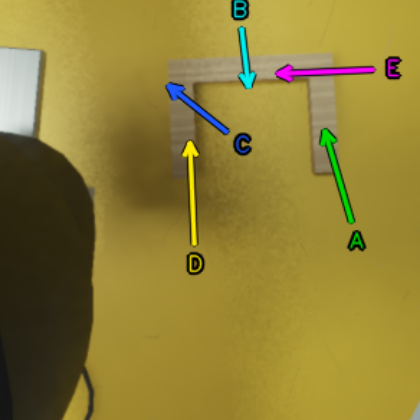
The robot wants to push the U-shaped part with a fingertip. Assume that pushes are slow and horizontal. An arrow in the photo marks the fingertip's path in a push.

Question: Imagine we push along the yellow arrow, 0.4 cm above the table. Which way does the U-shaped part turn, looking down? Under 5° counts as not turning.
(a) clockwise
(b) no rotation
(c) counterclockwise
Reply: a
